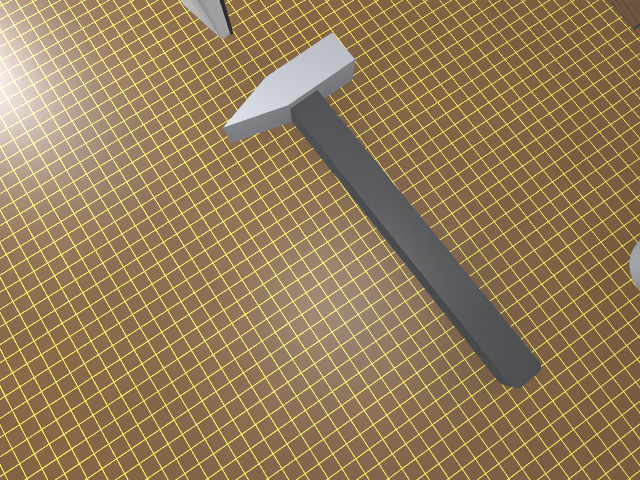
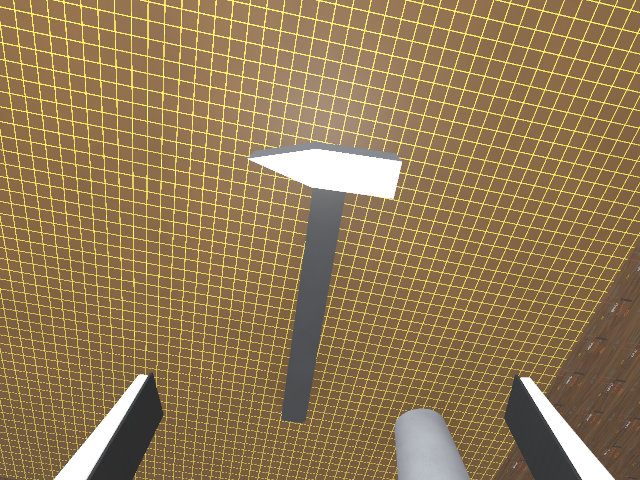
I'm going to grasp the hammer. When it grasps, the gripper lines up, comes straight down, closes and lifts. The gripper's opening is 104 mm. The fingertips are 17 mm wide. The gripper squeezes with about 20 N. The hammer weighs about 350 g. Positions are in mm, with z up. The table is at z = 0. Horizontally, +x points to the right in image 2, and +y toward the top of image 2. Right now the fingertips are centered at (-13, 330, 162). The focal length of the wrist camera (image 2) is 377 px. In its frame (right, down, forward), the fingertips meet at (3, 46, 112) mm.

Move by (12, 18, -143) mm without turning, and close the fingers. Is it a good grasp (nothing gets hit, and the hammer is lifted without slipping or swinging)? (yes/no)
no

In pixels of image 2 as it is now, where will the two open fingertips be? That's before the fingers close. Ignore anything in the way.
(267, 193) and (435, 192)

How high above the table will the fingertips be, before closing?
20 mm
